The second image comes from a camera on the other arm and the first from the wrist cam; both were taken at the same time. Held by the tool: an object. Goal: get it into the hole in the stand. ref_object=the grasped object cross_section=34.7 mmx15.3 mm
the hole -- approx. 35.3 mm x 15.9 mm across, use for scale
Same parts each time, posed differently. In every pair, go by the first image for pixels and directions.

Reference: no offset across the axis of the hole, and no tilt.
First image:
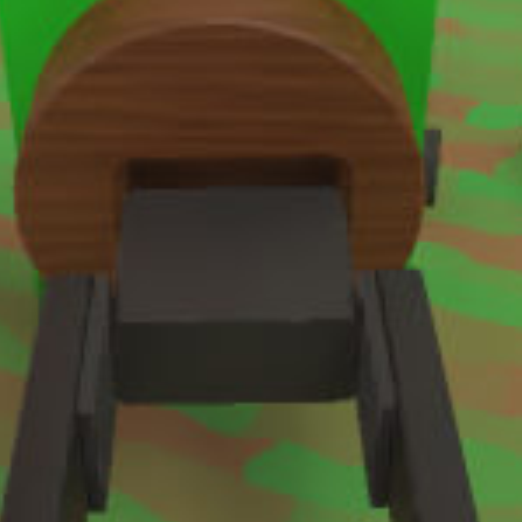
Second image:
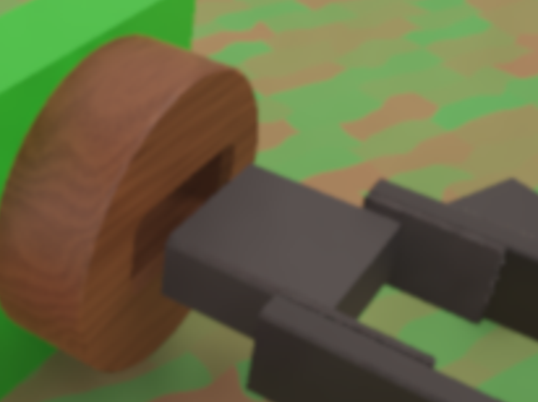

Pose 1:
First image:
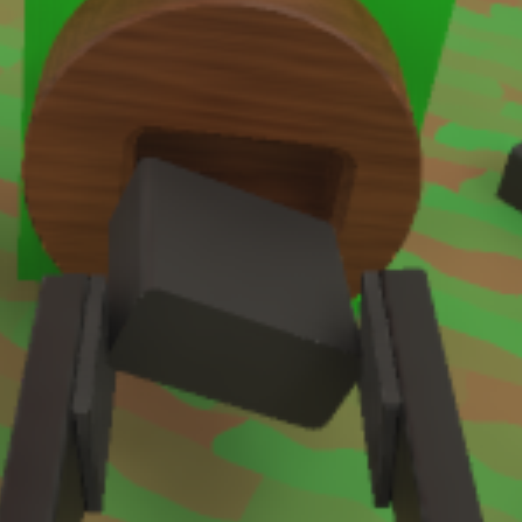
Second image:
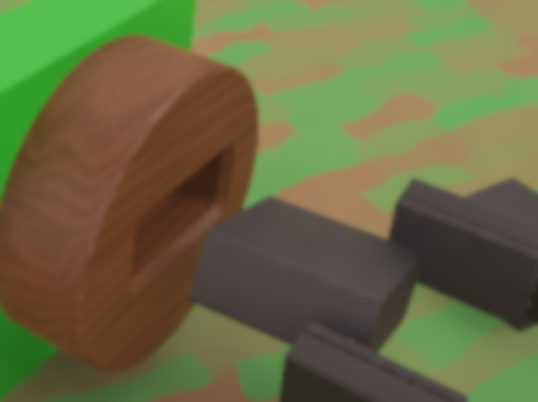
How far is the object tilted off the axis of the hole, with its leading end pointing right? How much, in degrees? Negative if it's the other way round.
-4

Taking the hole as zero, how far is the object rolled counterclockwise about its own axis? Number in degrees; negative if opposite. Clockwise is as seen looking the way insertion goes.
-18

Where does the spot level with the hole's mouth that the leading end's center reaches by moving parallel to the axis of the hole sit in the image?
x=223, y=186

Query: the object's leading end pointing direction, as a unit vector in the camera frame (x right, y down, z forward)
[-0.09, -0.62, 0.78]

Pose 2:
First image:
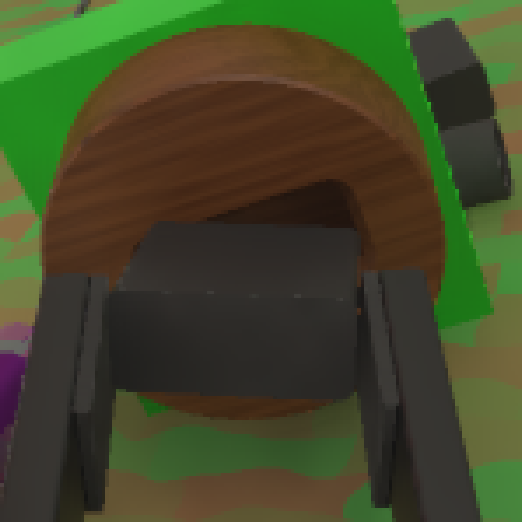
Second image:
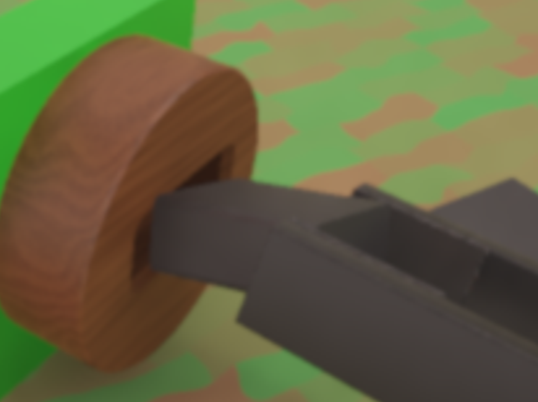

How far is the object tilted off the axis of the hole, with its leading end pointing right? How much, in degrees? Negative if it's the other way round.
5

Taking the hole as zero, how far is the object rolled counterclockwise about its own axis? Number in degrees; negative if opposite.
-21

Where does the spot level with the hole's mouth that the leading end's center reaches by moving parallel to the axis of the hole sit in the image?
x=253, y=258

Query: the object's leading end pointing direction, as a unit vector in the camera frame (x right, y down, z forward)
[0.09, -0.35, 0.93]

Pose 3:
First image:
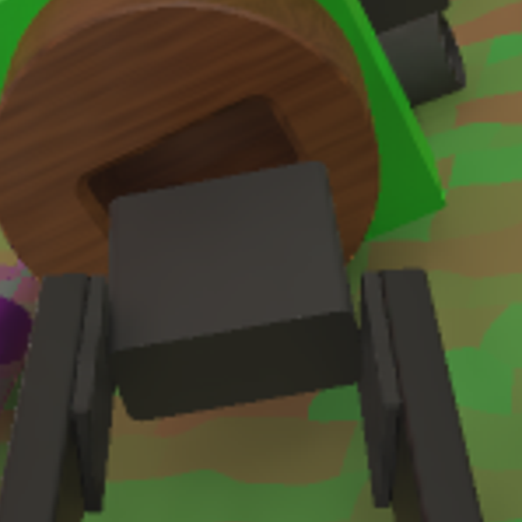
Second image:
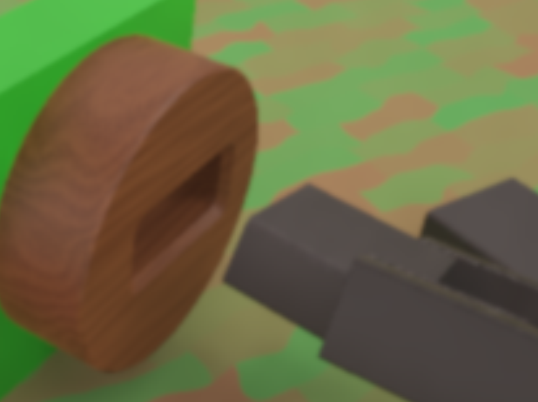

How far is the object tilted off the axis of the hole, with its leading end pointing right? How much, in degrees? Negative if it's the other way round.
-3

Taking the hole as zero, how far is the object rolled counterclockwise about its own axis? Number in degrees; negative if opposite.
-17

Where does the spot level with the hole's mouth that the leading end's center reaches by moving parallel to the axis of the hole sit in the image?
x=224, y=163

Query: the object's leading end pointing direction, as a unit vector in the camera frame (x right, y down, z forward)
[-0.08, -0.69, 0.72]
